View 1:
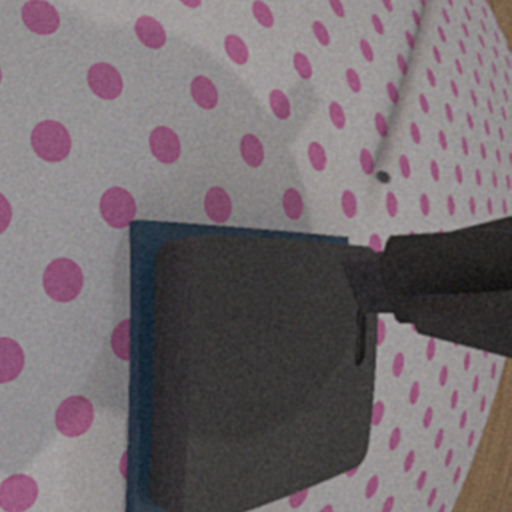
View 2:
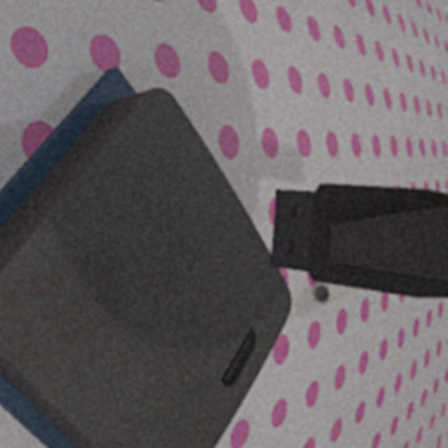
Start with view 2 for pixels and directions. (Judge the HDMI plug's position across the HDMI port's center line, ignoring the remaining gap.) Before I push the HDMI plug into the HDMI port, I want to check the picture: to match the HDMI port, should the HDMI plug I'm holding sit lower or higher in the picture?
lower
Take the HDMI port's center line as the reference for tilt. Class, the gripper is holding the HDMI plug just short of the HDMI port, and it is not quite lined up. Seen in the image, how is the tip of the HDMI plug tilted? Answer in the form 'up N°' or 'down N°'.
up 5°
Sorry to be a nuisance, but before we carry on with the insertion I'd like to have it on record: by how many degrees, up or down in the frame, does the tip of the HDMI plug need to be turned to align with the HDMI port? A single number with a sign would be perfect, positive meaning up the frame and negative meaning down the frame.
-5°
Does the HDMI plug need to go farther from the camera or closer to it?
Farther from the camera, by 11 mm.
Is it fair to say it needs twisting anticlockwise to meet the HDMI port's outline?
No
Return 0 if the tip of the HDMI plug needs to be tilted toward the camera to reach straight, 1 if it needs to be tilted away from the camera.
1
